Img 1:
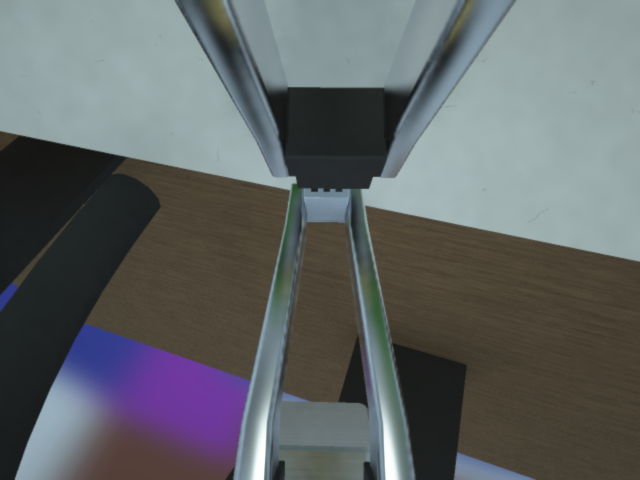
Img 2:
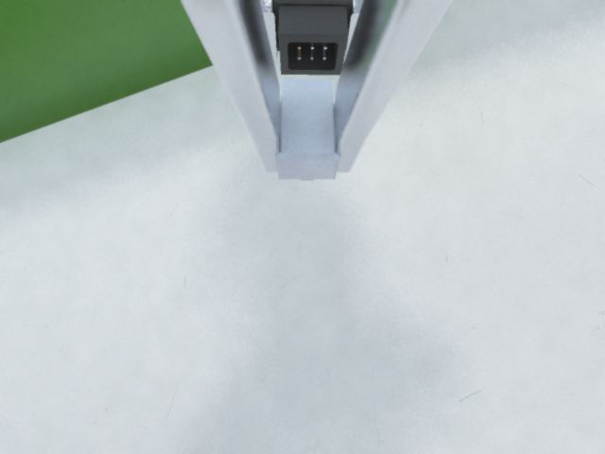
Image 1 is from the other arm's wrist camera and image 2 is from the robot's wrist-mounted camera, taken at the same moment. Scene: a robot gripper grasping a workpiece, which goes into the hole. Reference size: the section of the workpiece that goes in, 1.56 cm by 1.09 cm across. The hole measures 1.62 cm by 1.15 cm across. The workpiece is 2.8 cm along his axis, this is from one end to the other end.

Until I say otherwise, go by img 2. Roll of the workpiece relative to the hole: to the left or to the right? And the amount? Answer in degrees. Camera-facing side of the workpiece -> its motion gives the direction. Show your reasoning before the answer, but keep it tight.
Across its tip, its midline runs from x=281, y=90 to x=331, y=91
Matched to the hole, that would run from x=281, y=90 to x=331, y=91
So it's rolled about 0°
So: 0 degrees
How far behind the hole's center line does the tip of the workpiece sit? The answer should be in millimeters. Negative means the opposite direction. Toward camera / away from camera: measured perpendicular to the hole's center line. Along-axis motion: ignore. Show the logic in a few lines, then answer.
Img 2: tip at x=306, y=90, hole at x=312, y=56
Img 1: tip at x=326, y=183, hole at x=333, y=163
Let g be the gap along the axis, d the offset away from img 2's camera, and s the offset to the right in img 2
s ≈ -1.9 mm
In img 2 it looks 9.6 mm out along the axis: 0.7 g + 0.72 d + 0.01 s = 9.6
In img 1 it looks 6.7 mm out along the axis: 0.43 g - 0.9 d - 0.01 s = 6.7
Solving: g = 14.3 mm, d = -0.6 mm
So: -0.6
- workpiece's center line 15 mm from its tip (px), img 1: x=326, y=198
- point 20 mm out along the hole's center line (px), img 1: x=331, y=187
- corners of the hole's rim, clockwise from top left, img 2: x=287, y=42, x=338, y=42, x=335, y=70, x=288, y=69
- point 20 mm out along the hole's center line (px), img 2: x=313, y=106
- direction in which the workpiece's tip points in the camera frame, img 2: [0.00, -0.94, 0.34]
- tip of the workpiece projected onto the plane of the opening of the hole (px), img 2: x=306, y=55
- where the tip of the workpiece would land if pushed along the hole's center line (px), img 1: x=327, y=165
